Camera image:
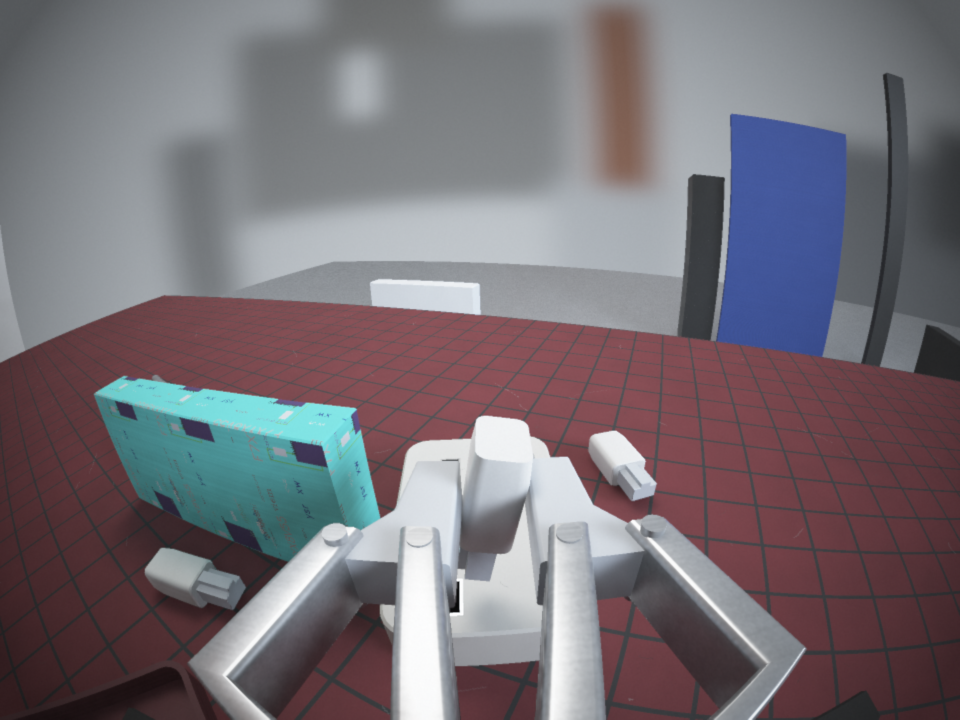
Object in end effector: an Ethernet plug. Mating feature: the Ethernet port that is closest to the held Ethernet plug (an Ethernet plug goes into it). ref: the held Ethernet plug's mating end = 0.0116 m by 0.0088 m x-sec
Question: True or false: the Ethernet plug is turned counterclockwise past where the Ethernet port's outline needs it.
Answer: False
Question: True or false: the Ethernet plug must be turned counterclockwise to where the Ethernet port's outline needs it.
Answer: True
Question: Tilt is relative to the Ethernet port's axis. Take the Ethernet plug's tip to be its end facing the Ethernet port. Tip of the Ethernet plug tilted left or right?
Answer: Left
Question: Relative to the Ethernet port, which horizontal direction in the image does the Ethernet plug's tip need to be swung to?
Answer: Right
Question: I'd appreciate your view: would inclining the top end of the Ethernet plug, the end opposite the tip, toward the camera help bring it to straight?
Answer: No
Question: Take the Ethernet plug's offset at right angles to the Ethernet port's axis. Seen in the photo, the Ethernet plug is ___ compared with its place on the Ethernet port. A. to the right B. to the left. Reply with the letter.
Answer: A
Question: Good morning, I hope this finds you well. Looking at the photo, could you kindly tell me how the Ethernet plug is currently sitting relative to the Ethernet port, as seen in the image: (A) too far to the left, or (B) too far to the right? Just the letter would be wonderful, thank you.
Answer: B
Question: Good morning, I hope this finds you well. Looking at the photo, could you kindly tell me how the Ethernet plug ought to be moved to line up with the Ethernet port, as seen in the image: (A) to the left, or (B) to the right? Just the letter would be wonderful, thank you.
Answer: A
